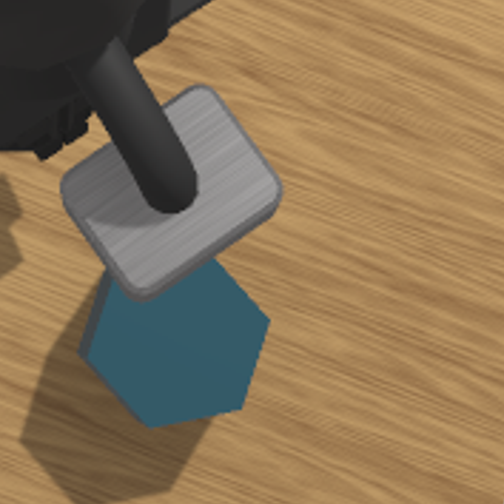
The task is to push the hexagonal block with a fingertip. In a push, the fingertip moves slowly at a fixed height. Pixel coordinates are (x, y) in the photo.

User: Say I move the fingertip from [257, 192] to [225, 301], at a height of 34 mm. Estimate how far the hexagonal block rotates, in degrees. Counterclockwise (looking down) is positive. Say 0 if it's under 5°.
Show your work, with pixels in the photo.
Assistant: In the photo, it goes mostly down.
The center of mass is at [171, 337]. Projected to the push's height, it's at [177, 338].
The push's line passes right of the center of mass.
Pushing down, right of the center of mass, turns it clockwise.
Answer: -10
